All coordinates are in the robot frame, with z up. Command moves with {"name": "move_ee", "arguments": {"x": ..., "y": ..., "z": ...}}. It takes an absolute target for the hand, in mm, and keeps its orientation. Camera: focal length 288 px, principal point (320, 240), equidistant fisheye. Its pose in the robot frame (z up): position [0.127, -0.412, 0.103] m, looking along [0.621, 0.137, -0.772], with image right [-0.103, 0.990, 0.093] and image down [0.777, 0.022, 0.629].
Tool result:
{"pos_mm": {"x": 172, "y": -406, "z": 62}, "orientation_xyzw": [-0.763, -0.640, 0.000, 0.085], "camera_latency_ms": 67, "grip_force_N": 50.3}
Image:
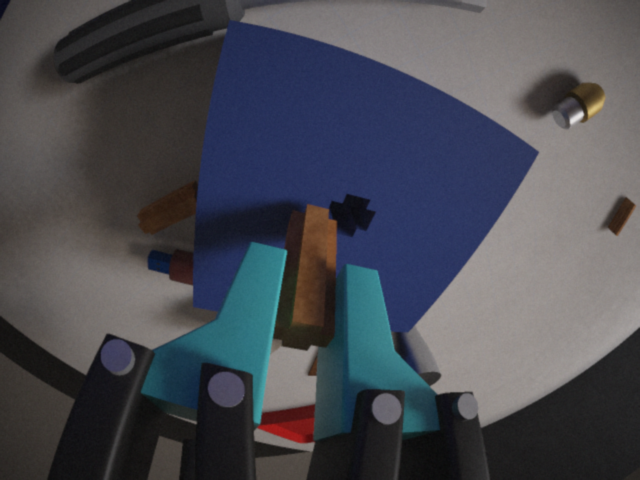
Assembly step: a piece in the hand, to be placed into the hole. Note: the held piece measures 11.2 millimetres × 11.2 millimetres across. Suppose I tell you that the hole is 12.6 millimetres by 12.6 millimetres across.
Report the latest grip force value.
50.3 N
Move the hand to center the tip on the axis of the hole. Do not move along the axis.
{"name": "move_ee", "arguments": {"x": 171, "y": -396, "z": 62}}
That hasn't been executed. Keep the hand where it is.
{"name": "move_ee", "arguments": {"x": 172, "y": -406, "z": 62}}
